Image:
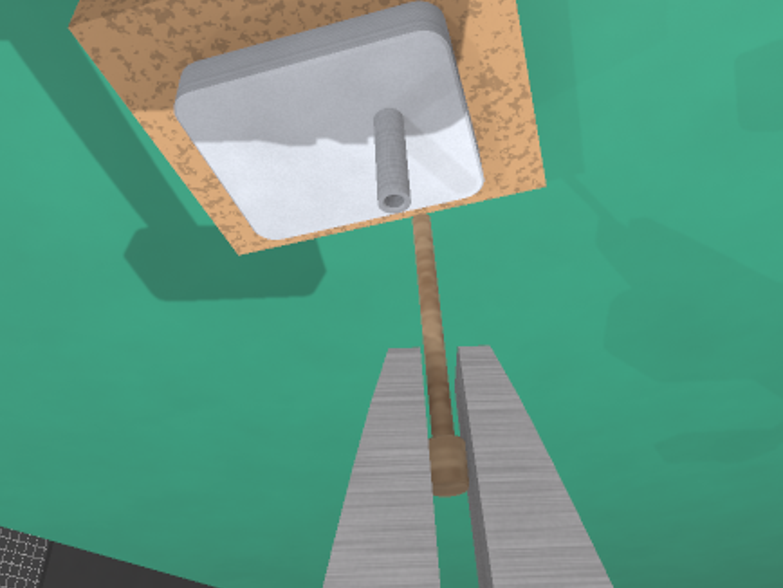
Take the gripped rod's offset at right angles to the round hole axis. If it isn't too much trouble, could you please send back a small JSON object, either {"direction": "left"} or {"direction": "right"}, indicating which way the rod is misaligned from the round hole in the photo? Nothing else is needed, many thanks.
{"direction": "right"}
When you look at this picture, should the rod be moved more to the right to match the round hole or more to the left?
left
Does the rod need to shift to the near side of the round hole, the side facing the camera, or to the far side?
far
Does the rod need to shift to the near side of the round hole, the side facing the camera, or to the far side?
far
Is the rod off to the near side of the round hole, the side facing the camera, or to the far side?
near
